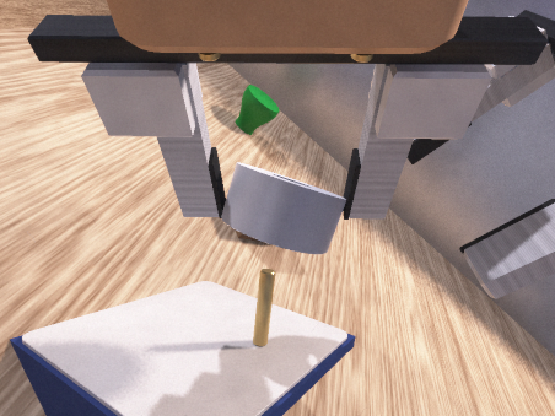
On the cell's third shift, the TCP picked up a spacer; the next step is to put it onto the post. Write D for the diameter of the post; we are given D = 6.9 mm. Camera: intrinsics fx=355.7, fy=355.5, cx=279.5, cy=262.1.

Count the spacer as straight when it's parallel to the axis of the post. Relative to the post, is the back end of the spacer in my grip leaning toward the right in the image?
Yes
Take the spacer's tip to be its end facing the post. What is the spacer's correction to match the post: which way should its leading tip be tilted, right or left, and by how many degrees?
Right, 11 degrees
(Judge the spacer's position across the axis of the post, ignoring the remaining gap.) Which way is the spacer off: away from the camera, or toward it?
toward
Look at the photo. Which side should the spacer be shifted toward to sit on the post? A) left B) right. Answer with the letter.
A
